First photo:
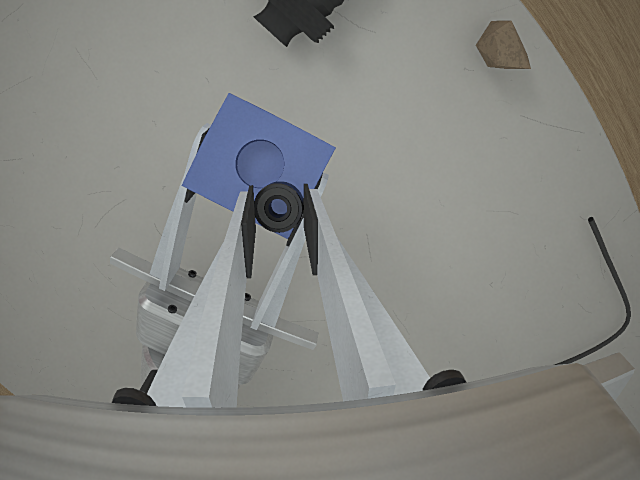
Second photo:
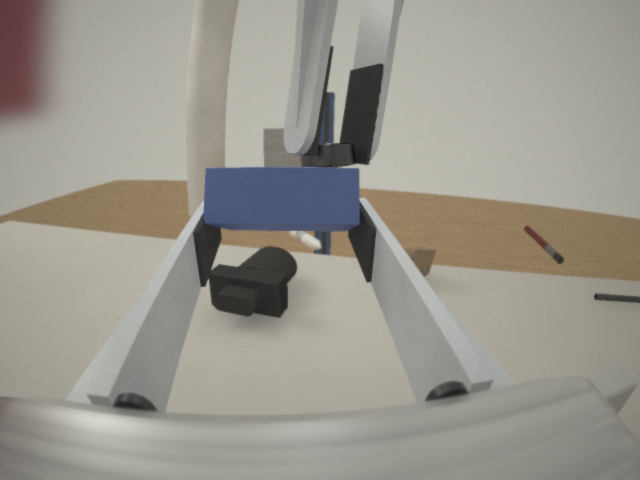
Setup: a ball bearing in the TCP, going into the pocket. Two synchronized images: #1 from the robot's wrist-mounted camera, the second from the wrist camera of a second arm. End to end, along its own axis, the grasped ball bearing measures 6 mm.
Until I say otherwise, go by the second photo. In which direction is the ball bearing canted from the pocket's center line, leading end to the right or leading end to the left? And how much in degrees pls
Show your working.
Leading end at [328, 166]
10 mm back along its center line: [325, 134]
If it were straight, that would be at [328, 135]
The difference has a component of 3.4 px to the left
At about 3.2 px/mm, that's 3.4 / 3.2 = 1.1 mm
Its tail end leans asin(1.1 / 10) = 6° that way, so its leading end points to the right
=> 6 deg right
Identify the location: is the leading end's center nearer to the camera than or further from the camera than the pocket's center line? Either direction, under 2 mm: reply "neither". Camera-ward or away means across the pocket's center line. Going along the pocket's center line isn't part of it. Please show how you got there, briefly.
Leading end at [328, 166], pocket at [287, 180]
Gap along the axis ≈ 2.6 mm
Pushed straight in, it lands at [328, 174]
Its miss has a component of 6.0 px nearer to the camera
Scale that way ≈ 0.62 px/mm
Offset = 6.0 / 0.62 = 9.7 mm
=> nearer
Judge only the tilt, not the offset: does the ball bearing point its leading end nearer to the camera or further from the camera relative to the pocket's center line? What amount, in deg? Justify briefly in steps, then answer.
Leading end at [328, 166]
10 mm back along its center line: [325, 134]
If it were straight, that would be at [328, 135]
The difference has a component of 1.6 px nearer to the camera
At about 1.0 px/mm, that's 1.6 / 1.0 = 1.6 mm
Its tail end leans asin(1.6 / 10) = 9° that way, so its leading end points further from the camera
=> 9 deg further
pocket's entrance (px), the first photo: [259, 163]
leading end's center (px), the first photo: [280, 205]
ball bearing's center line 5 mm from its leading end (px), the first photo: [278, 207]
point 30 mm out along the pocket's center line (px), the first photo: [254, 161]
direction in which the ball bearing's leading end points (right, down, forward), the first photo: [0.05, -0.27, 0.96]
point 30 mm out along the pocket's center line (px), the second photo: [289, 97]
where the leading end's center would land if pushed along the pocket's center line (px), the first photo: [280, 204]
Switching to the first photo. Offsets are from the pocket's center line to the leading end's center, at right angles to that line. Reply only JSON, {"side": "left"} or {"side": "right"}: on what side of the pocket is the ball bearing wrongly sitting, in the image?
{"side": "right"}
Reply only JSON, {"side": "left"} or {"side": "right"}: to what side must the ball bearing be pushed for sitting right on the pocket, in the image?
{"side": "left"}
